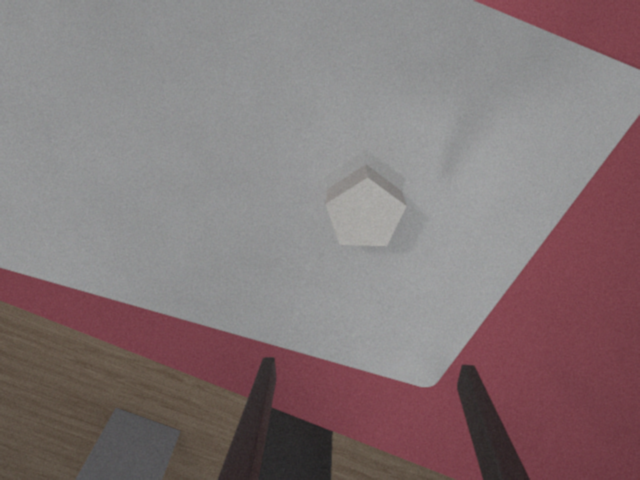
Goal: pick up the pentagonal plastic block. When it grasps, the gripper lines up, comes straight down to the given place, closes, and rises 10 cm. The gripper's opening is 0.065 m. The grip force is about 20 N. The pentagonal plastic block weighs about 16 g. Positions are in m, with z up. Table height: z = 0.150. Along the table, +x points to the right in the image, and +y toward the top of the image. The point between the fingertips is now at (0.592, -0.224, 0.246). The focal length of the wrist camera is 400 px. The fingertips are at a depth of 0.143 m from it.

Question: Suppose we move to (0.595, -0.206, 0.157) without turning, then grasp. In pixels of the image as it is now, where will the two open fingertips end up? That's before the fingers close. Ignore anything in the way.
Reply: (304, 212) and (429, 214)

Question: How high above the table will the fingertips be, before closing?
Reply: 0.007 m

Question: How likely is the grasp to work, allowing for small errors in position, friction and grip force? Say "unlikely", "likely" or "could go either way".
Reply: likely

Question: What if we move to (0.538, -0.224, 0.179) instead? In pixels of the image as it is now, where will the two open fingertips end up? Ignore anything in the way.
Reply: (191, 259) and (318, 262)

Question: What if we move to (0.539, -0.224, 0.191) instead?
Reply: (183, 273) and (317, 277)
